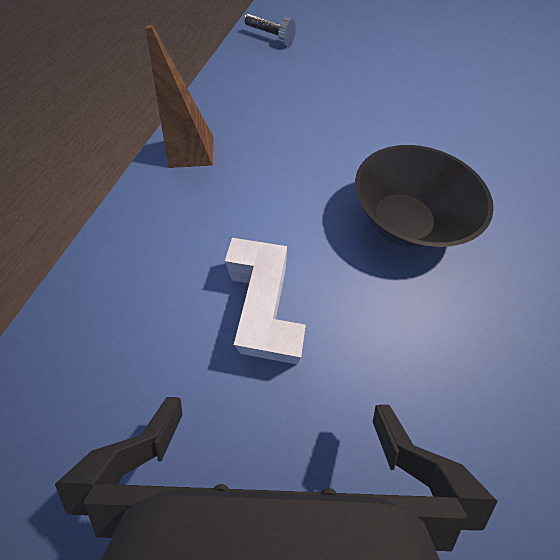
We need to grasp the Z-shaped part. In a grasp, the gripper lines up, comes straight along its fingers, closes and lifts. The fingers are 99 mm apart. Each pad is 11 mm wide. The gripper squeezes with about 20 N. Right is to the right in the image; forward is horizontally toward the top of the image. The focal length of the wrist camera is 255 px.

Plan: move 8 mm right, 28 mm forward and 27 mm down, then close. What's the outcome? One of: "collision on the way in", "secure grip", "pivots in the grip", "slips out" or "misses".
slips out

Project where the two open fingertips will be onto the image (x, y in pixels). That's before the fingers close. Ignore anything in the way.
(214, 357) and (364, 362)

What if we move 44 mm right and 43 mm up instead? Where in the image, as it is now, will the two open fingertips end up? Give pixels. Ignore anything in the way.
(261, 407) and (534, 417)

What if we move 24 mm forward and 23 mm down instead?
(200, 363) and (355, 368)

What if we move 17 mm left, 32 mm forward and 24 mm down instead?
(176, 350) and (327, 355)

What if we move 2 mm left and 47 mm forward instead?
(191, 318) and (358, 324)
